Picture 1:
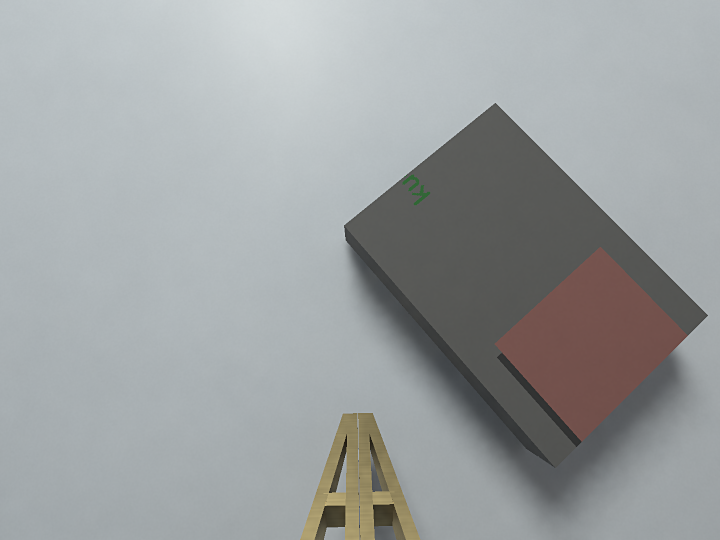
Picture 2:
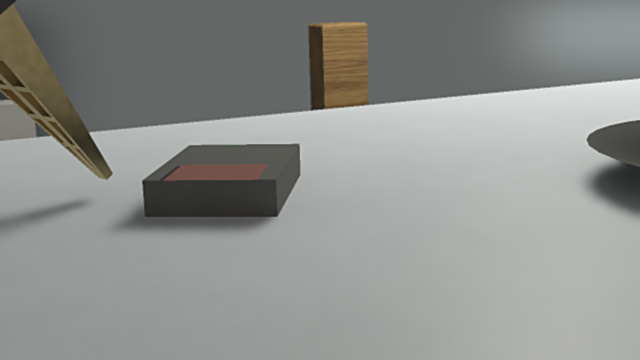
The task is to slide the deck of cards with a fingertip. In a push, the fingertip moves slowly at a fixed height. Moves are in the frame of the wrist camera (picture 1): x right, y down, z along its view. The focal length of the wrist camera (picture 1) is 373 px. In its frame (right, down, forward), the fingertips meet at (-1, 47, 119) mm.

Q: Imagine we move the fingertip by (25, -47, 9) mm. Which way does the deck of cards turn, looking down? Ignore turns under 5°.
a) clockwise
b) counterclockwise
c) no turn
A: a
